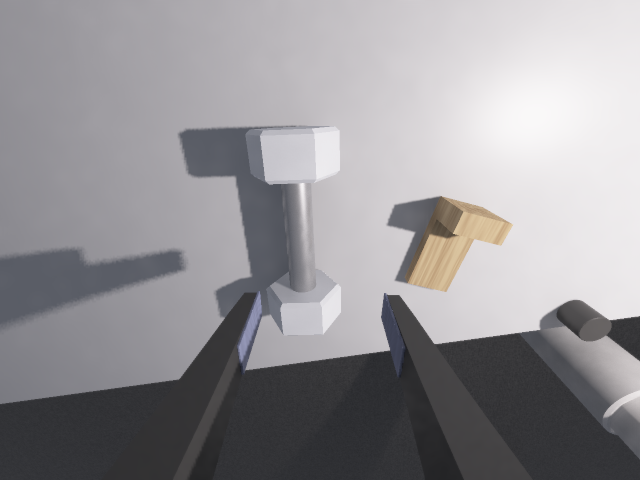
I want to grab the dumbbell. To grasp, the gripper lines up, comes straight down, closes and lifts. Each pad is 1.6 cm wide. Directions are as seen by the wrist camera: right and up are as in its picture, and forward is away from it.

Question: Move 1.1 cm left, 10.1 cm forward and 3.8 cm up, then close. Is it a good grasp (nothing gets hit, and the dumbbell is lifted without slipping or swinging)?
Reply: Yes.

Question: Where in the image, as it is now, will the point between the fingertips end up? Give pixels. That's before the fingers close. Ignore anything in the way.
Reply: (308, 235)

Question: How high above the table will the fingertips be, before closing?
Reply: 2.0 cm
